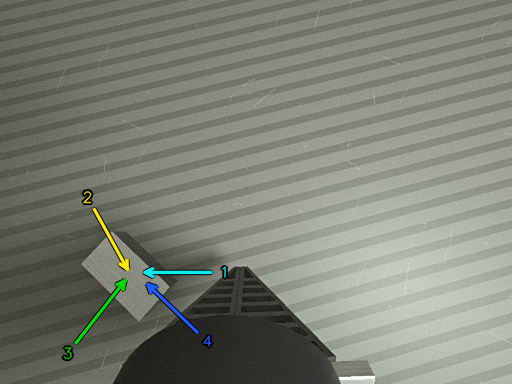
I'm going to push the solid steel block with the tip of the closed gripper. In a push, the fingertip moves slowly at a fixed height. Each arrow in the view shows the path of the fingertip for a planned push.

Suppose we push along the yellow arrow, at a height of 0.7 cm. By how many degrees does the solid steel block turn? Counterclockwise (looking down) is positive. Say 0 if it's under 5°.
0
